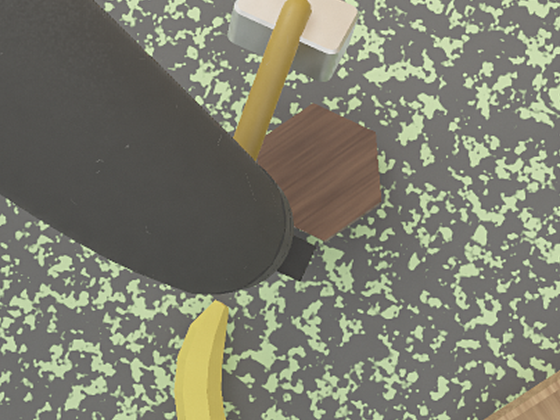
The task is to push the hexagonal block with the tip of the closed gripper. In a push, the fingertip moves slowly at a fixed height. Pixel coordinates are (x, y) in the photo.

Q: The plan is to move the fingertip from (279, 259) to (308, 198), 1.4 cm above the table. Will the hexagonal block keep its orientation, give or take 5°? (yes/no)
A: yes
